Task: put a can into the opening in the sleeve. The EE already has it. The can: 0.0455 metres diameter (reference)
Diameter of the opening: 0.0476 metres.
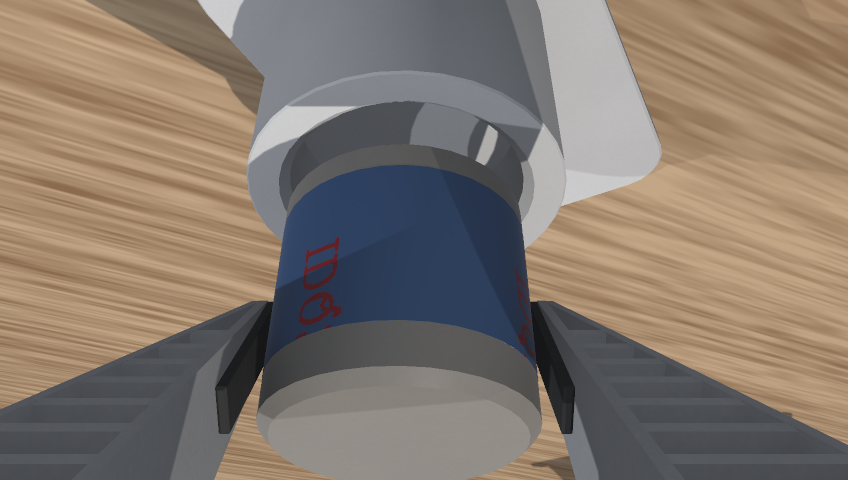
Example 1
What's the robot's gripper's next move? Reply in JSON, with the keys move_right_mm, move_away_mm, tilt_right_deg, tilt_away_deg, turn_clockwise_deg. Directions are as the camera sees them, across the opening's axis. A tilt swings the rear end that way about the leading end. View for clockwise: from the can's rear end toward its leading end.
{"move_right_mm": 0.4, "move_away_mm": 0.7, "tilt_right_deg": 0, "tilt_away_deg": 0, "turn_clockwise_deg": 0}
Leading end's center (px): [404, 218]
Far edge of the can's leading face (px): [403, 276]
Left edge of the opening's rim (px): [290, 193]
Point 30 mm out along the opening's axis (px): [404, 324]
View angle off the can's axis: 51°
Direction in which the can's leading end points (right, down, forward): [0.00, -0.80, 0.60]
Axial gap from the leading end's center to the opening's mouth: 6.2 mm
